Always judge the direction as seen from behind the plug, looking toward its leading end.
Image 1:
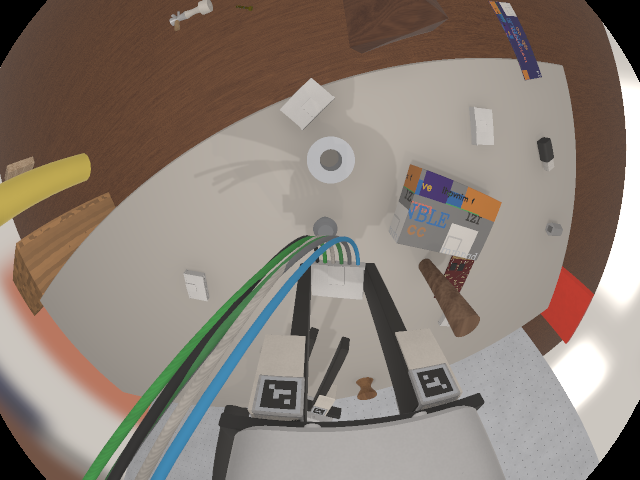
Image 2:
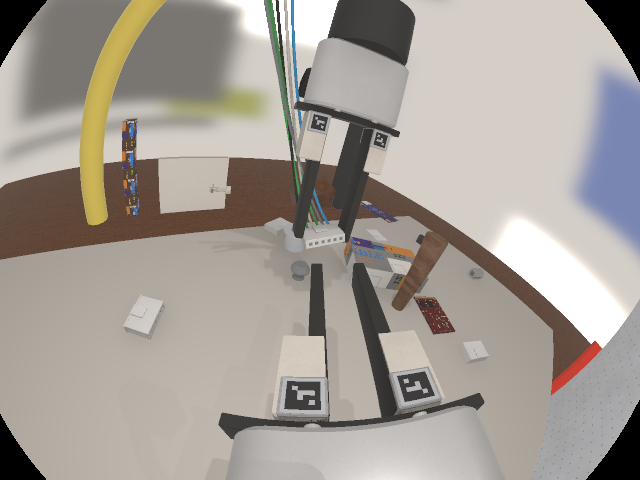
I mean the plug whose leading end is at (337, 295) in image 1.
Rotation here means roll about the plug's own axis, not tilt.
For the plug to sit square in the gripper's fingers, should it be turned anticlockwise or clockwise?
anticlockwise
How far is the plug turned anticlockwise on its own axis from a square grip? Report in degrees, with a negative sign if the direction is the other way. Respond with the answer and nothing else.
-16
